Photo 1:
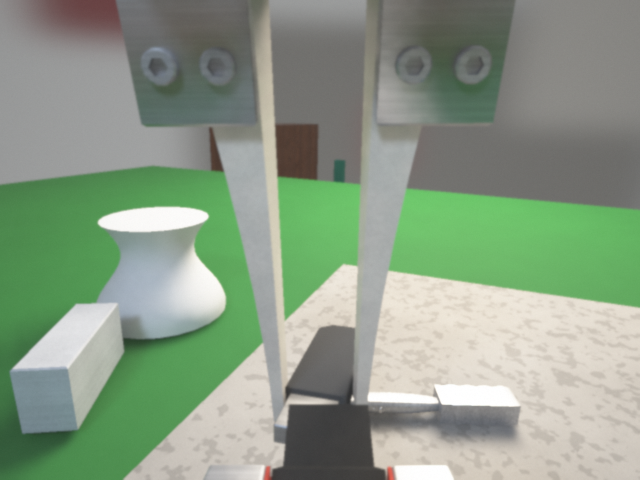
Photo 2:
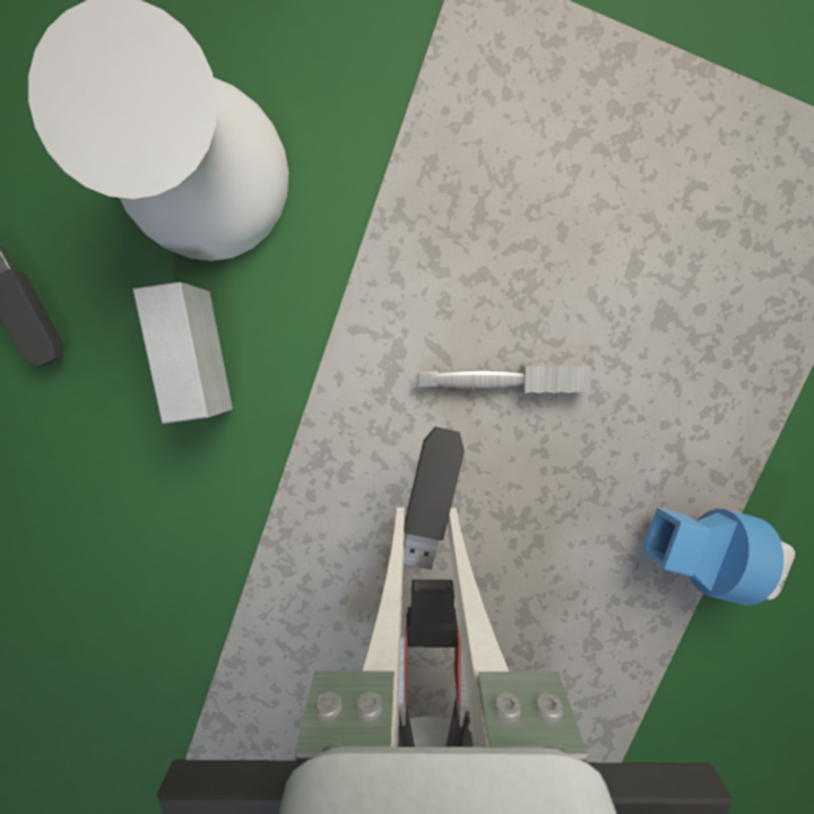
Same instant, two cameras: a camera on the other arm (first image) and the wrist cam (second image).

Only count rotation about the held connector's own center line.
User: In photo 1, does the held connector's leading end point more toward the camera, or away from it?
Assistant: Toward
